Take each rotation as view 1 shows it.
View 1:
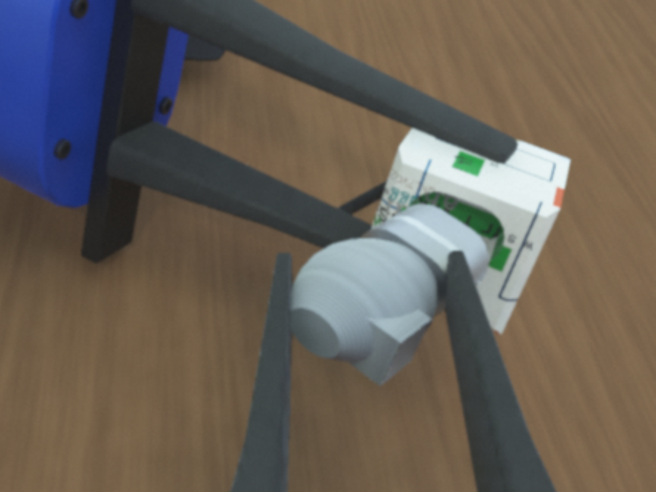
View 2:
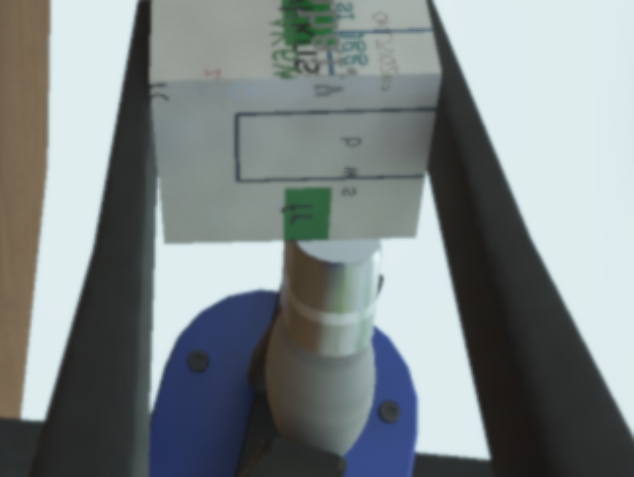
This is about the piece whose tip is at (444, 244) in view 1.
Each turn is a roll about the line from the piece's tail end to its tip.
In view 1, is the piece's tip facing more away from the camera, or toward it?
away

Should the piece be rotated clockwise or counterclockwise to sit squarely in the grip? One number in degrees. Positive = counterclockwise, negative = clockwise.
+21.2

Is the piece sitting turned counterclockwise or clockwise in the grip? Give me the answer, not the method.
clockwise
